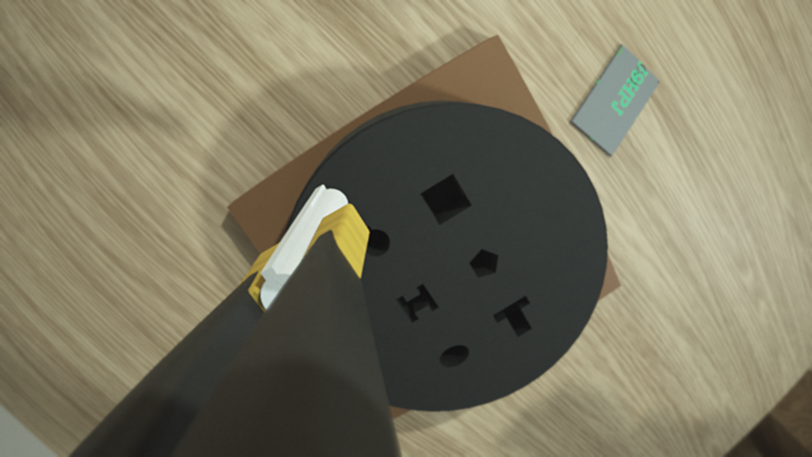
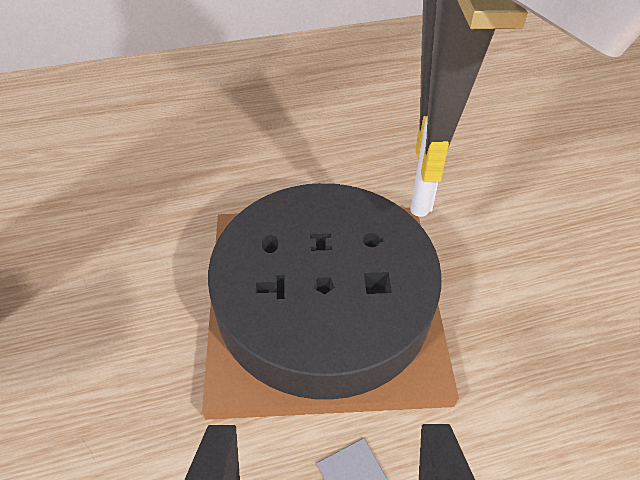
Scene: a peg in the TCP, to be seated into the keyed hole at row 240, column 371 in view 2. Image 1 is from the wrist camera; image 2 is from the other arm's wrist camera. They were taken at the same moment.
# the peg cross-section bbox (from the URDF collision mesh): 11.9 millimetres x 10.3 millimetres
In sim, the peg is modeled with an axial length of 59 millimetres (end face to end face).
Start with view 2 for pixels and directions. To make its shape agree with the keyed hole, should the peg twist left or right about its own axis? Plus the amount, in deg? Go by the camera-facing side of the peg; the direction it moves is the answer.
Right, 2°
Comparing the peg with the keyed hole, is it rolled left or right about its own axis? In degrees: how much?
Left, 2°
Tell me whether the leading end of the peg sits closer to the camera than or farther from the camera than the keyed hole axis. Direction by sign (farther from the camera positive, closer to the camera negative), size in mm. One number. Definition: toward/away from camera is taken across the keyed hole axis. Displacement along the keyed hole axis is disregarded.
7
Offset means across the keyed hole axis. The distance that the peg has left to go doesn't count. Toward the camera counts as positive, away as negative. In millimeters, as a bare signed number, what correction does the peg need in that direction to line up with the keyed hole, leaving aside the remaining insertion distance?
7
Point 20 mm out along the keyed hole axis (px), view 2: [374, 218]
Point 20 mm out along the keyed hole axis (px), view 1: [376, 262]
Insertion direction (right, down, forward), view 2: [-0.01, 0.62, 0.79]
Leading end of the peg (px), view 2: [419, 210]
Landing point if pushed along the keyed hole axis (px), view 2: [413, 237]
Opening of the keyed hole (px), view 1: [375, 242]
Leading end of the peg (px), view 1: [331, 205]
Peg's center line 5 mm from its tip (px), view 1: [328, 210]
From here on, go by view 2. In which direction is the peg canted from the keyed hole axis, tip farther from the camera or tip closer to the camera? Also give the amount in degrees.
Closer, 5°
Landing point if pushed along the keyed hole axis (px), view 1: [336, 187]
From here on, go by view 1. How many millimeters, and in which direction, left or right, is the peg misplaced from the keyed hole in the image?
16 mm, left
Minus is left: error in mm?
-16 mm
